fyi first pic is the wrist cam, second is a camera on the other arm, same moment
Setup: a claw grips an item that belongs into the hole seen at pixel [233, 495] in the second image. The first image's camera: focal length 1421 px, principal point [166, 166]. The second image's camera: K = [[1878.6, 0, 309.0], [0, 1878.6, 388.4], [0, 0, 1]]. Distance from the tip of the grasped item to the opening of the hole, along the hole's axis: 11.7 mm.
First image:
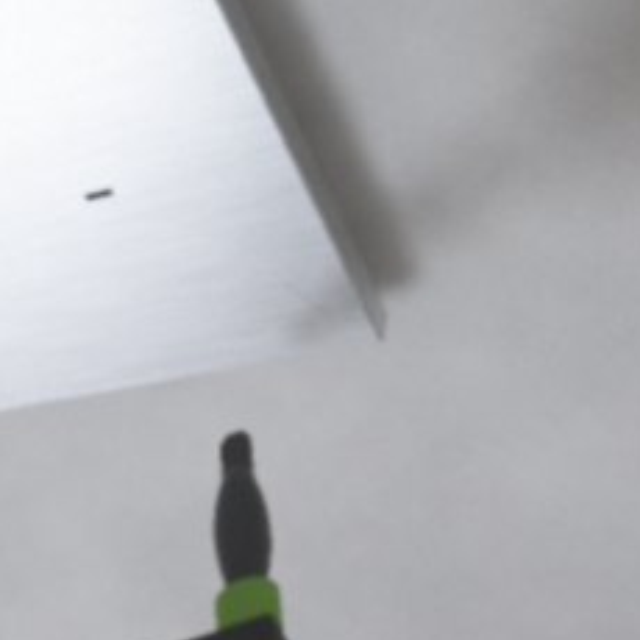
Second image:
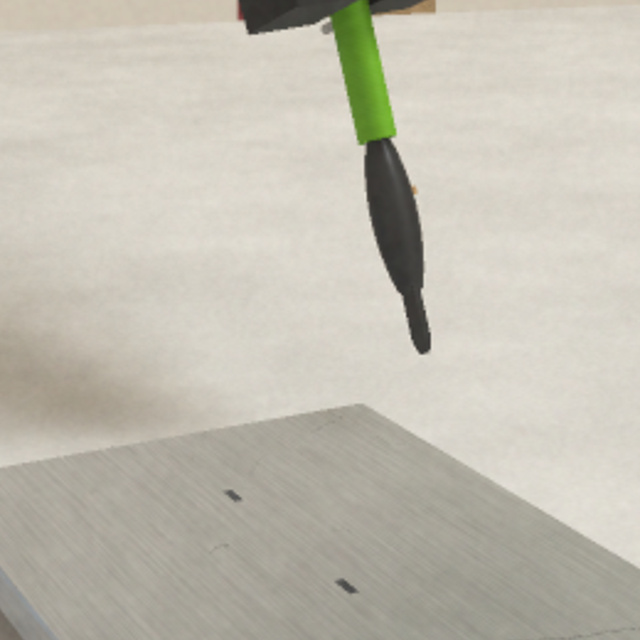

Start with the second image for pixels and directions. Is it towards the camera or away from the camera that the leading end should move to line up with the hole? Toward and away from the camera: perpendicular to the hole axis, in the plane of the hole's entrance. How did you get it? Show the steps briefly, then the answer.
The second image: leading end at [424, 353], hole at [233, 495]
The first image: leading end at [235, 433], hole at [98, 194]
Let g be the gap along the axis, d the offset away from the second image's camera, and s the offset to the right in the second image
s ≈ 25.1 mm
In the second image it looks 17.4 mm out along the axis: 0.94 g + 0.35 d - 0.02 s = 17.4
In the first image it looks 27.8 mm across the axis (right is positive): 0.93 d + 0.38 s = 27.8
Solving: g = 11.7 mm, d = 19.6 mm
Answer: towards

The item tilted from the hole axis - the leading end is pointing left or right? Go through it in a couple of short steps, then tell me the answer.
Leading end at [424, 353]
30 mm back along its center line: [375, 130]
If it were straight, that would be at [420, 127]
The difference has a component of 43.0 px left
At about 7.74 px/mm, that's 43.0 / 7.74 = 5.6 mm
Its rear end leans asin(5.6 / 30) = 11° that way, so its leading end points right
Answer: right

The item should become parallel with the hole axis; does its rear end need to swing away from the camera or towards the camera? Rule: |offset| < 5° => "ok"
towards
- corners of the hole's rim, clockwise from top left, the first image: [82, 194], [111, 187], [115, 195], [86, 202]
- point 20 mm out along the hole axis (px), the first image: [49, 300]
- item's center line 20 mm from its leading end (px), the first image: [242, 541]
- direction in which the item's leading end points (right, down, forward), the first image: [0.00, -0.43, 0.90]
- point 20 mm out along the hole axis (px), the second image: [225, 340]
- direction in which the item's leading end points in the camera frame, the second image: [0.22, 0.97, 0.06]
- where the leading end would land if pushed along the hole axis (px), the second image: [426, 437]
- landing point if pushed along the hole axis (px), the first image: [253, 368]

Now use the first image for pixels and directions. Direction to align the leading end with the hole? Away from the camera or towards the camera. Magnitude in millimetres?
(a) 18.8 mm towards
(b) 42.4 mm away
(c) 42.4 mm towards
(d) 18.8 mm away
a

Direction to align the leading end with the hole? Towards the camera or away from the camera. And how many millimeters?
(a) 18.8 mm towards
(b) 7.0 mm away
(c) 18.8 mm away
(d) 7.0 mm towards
a

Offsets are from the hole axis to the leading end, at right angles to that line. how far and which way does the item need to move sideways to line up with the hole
25.8 mm left
